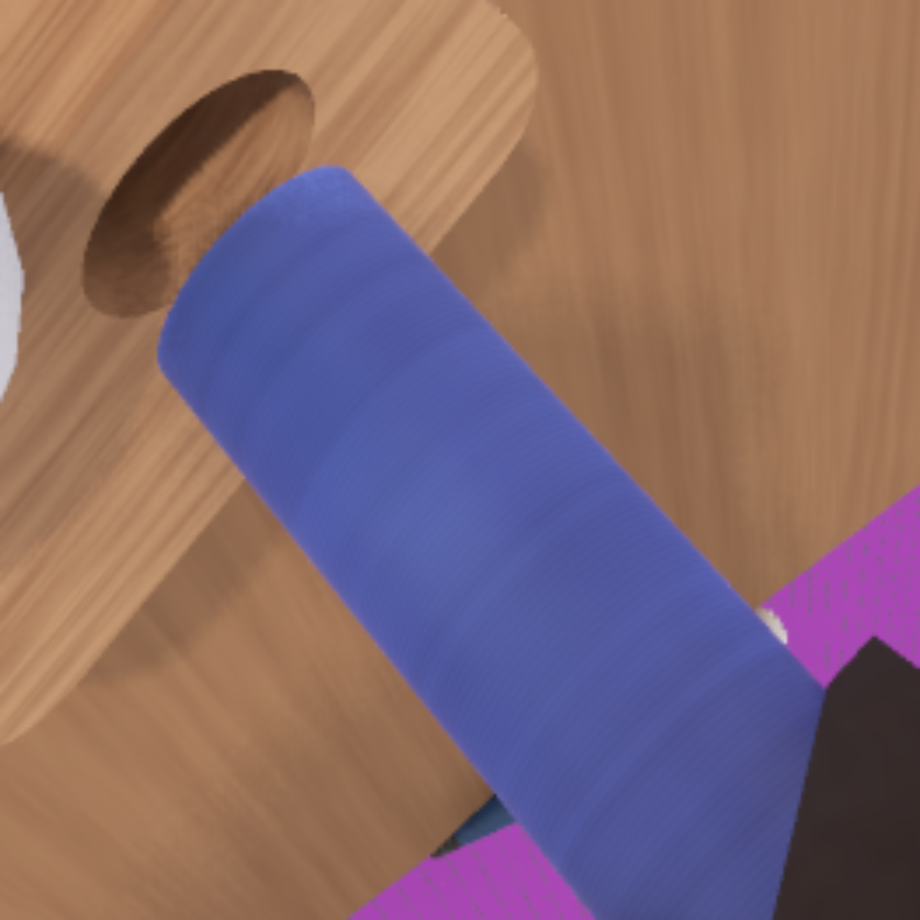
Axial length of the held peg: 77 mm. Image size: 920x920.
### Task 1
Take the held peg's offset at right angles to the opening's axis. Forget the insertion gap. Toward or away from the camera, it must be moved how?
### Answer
Toward the camera
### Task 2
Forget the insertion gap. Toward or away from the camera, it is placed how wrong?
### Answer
Too far away from the camera
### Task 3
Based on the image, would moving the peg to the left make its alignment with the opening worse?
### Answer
Yes
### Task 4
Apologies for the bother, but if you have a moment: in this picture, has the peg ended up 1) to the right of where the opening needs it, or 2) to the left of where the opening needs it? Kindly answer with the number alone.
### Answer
2
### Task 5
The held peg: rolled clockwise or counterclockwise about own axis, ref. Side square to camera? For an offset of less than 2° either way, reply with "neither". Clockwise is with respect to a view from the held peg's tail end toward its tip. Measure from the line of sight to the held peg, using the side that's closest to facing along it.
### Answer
Counterclockwise
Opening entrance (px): (200, 197)
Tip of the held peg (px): (258, 276)
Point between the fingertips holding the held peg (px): (746, 815)
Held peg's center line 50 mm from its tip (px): (636, 720)
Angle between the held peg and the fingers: 59°
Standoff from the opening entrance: 0.0095 m
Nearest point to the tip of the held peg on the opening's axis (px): (261, 268)
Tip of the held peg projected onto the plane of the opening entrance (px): (197, 205)
